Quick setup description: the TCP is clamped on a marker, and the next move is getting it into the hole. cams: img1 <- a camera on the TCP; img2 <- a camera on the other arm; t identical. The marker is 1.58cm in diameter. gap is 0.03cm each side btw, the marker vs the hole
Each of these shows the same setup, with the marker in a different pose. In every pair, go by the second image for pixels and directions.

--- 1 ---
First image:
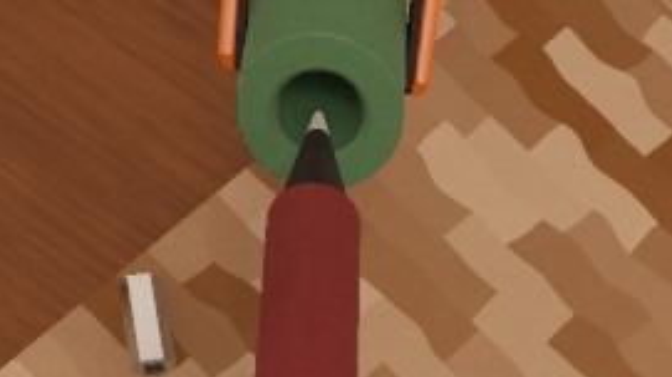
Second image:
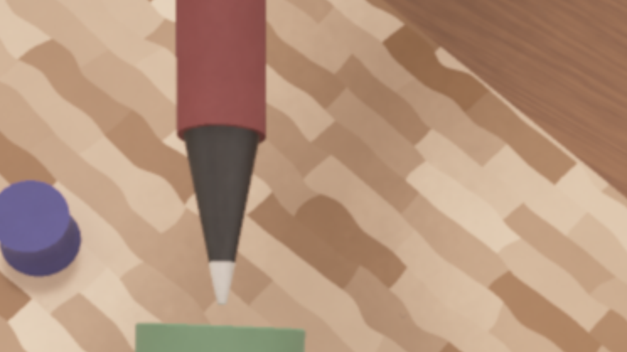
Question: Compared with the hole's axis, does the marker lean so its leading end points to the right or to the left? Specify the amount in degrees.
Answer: 1.6° right

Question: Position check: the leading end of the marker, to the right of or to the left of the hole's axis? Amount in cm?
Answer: 0.00 cm

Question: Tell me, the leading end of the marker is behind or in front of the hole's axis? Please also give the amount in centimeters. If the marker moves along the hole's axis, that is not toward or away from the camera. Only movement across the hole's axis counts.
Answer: 0.28 cm in front

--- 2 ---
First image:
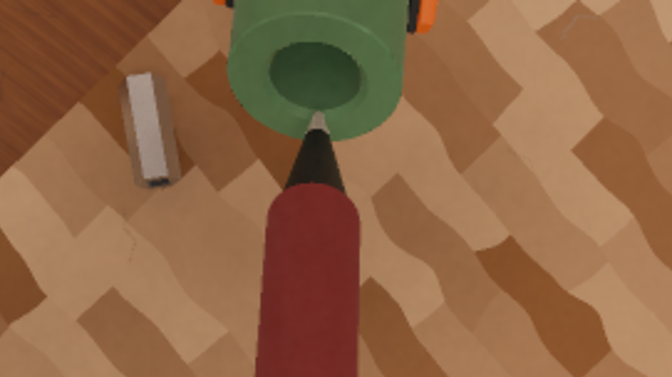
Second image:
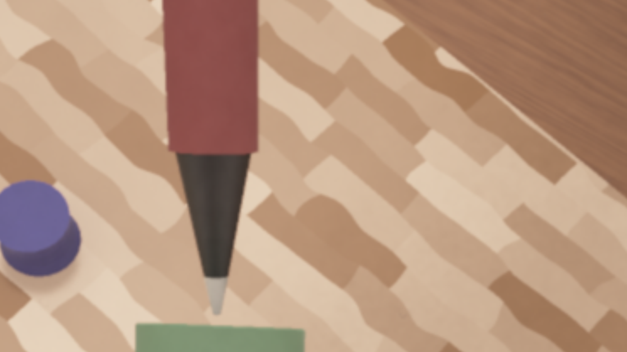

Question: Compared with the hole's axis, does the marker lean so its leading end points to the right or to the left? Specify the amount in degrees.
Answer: 2.5° right

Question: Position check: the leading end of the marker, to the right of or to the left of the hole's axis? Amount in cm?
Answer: 0.09 cm left

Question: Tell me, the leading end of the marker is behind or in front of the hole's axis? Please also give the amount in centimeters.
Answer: 0.54 cm behind

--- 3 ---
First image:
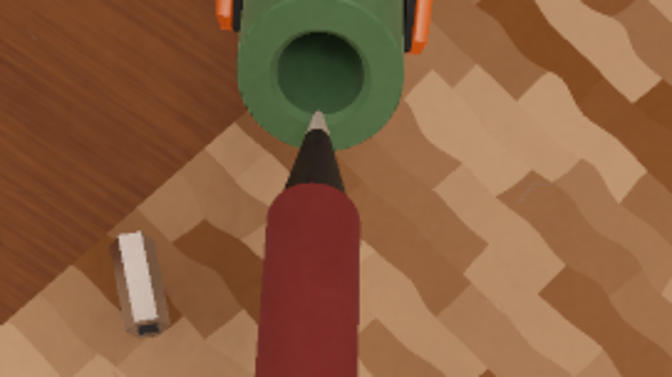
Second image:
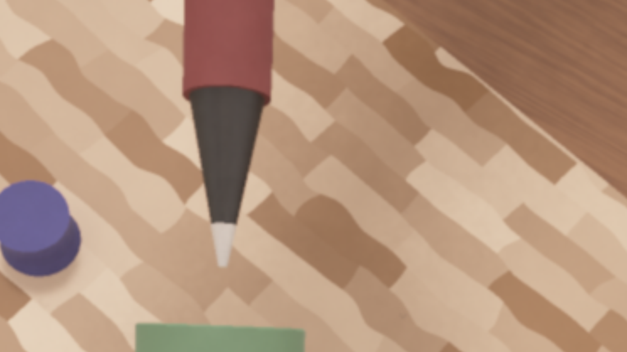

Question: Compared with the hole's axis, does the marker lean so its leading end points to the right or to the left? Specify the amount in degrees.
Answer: 0.0°

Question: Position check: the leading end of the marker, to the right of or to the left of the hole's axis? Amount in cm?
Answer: 0.00 cm

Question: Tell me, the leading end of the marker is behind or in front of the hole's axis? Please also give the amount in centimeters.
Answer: 0.00 cm

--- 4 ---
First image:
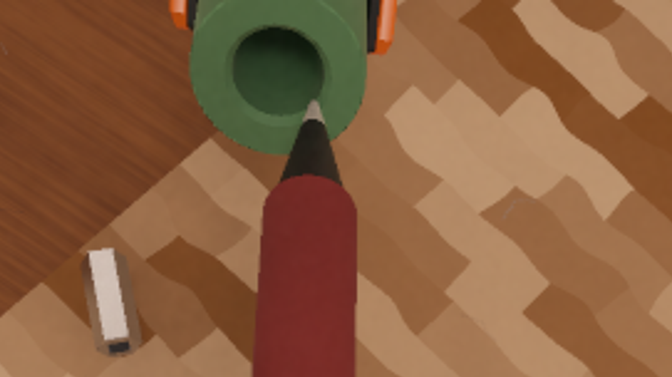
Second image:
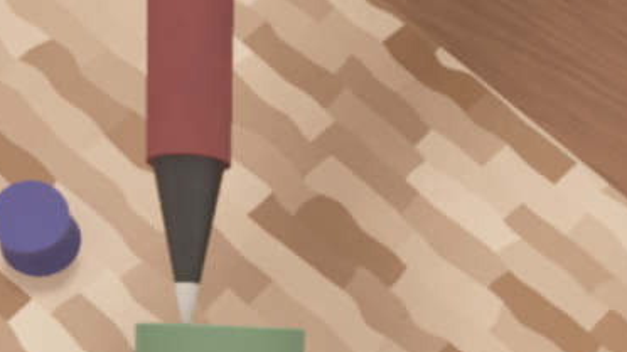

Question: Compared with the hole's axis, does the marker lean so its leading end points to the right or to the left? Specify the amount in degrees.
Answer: 0.4° right

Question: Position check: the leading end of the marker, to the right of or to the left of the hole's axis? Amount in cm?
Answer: 0.64 cm left

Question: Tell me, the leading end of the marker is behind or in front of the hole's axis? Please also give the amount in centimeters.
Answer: 0.47 cm behind
